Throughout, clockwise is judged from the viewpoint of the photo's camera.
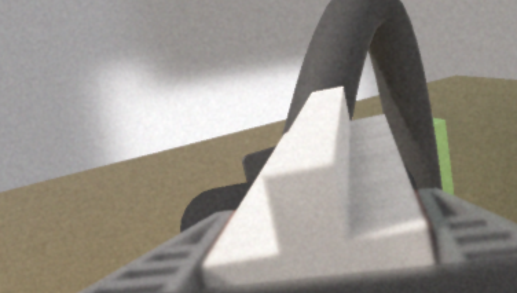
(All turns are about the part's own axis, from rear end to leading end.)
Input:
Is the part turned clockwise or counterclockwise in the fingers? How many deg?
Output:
4.0° counterclockwise
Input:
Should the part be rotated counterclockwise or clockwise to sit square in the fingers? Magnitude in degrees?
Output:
4.0° clockwise
